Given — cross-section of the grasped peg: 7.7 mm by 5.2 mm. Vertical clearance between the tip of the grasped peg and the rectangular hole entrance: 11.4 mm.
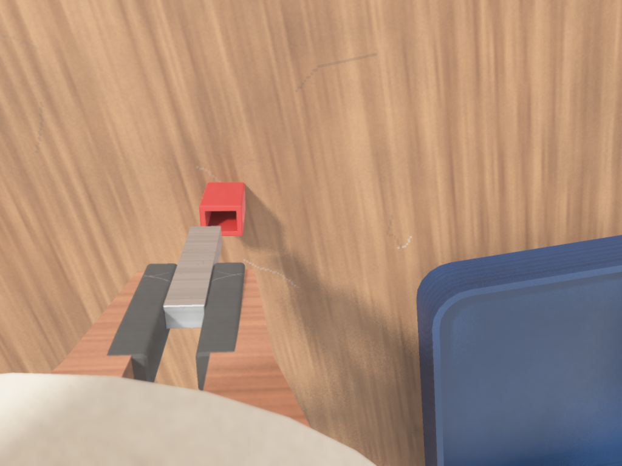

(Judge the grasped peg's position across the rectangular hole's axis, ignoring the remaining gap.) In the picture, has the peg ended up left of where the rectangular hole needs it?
Yes
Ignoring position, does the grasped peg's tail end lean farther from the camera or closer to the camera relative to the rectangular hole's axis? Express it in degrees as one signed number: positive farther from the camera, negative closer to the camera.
0
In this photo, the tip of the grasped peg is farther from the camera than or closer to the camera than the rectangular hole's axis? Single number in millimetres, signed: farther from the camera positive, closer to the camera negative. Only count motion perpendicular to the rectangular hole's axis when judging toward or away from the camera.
-0.2
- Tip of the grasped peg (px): x=206, y=235
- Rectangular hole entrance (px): x=221, y=221
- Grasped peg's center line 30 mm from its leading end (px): x=190, y=295
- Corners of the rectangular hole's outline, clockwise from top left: x=204, y=211, x=236, y=211, x=237, y=231, x=206, y=231
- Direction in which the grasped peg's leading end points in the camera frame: [-0.08, -0.41, 0.91]
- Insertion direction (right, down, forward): [-0.08, -0.41, 0.91]
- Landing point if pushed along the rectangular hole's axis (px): x=210, y=218
